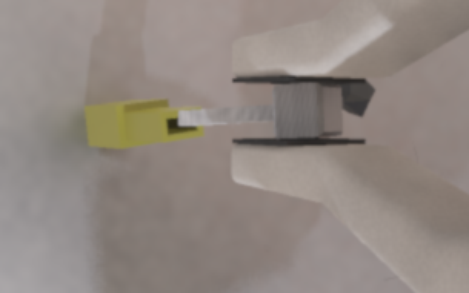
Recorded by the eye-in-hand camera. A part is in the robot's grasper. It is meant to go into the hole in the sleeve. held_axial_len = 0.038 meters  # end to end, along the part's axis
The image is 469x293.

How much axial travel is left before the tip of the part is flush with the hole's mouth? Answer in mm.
5.7 mm
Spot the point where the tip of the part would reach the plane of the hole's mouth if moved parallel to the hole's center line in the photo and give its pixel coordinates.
(175, 118)
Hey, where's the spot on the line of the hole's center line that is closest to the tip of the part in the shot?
(195, 124)
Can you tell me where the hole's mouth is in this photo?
(182, 124)
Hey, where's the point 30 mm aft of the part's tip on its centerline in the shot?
(299, 111)
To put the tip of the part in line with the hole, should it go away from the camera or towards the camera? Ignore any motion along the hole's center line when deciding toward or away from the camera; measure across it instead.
Away
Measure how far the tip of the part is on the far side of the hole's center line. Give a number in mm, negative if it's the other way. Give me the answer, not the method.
-2.1
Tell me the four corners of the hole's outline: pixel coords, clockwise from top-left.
(166, 119), (196, 114), (197, 130), (168, 134)
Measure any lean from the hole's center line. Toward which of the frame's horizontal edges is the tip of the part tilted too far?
Toward the bottom edge
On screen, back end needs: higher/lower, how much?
Lower, 4°
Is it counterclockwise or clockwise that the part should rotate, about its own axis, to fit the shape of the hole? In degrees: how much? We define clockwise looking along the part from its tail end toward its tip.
Counterclockwise, 7 degrees
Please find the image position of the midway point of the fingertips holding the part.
(272, 110)
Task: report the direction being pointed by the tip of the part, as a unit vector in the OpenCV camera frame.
[-0.86, 0.05, 0.51]
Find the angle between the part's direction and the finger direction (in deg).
22 degrees
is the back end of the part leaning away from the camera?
yes
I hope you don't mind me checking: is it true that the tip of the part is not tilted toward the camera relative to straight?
No
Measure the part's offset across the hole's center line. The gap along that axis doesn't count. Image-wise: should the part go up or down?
Down
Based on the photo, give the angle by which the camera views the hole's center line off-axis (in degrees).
32 degrees
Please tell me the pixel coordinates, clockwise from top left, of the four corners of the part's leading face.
(177, 110), (197, 111), (198, 125), (178, 125)
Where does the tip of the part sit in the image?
(188, 118)
